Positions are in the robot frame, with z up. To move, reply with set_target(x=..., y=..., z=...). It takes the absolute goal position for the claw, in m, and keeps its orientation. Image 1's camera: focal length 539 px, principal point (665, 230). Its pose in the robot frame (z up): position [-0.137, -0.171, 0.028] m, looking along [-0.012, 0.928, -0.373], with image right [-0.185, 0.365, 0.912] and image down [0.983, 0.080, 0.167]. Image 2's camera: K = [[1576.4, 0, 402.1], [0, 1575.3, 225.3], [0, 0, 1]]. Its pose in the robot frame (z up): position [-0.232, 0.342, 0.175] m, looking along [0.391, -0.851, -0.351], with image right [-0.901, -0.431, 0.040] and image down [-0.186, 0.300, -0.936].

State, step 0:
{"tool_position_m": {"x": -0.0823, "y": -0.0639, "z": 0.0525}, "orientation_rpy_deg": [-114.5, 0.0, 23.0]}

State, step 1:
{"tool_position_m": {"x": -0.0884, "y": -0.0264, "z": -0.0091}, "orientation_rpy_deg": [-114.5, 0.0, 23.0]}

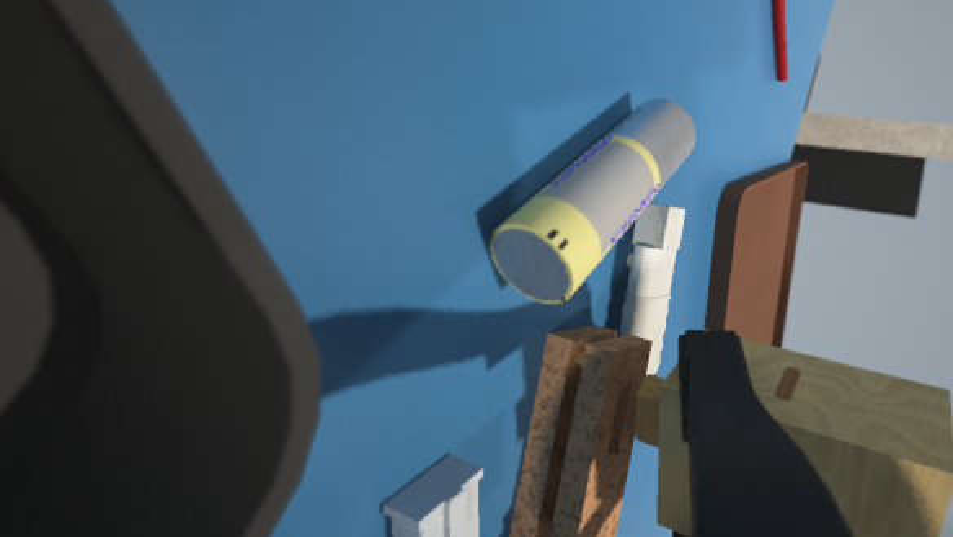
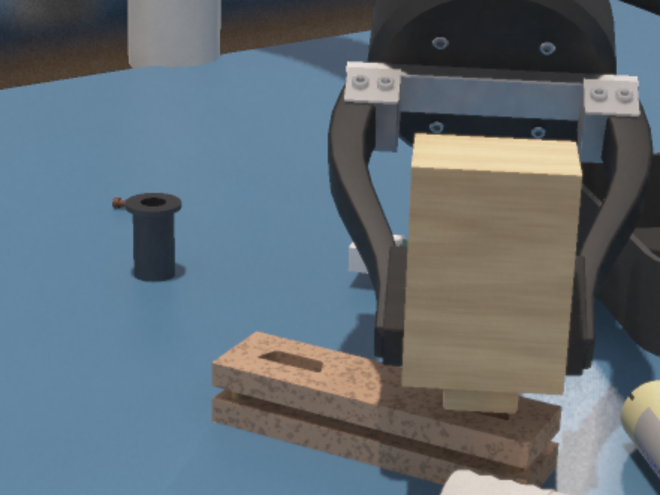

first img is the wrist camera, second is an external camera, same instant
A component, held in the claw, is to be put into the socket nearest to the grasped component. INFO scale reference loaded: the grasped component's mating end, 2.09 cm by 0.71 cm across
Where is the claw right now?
{"x": -0.0884, "y": -0.0264, "z": -0.0091}
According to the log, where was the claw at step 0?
{"x": -0.0823, "y": -0.0639, "z": 0.0525}
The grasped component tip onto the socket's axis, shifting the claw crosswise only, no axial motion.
set_target(x=-0.0858, y=-0.0323, z=-0.0091)
